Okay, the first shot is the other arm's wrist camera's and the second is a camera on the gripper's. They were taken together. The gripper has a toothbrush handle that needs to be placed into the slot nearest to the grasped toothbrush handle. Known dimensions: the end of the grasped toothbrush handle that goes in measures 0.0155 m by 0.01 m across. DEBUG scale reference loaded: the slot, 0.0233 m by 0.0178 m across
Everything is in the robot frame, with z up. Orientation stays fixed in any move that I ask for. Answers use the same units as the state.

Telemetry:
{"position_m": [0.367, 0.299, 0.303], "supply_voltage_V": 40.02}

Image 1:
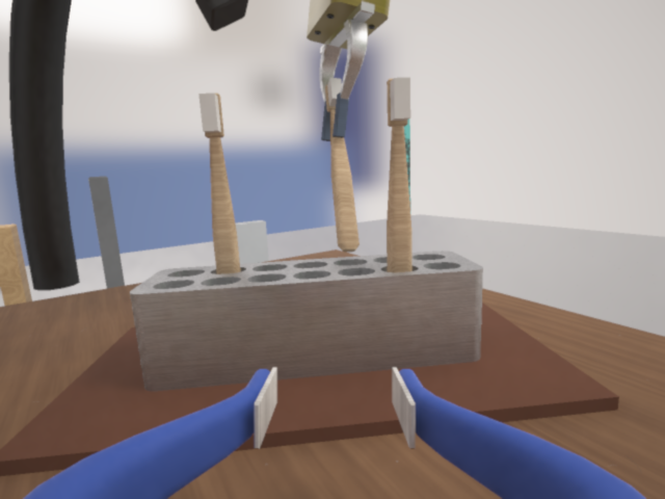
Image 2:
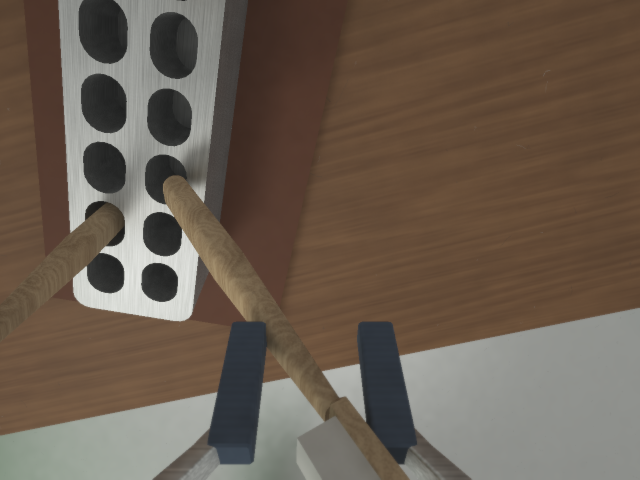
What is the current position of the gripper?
[0.367, 0.299, 0.303]
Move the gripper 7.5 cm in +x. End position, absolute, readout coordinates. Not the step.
[0.442, 0.299, 0.303]
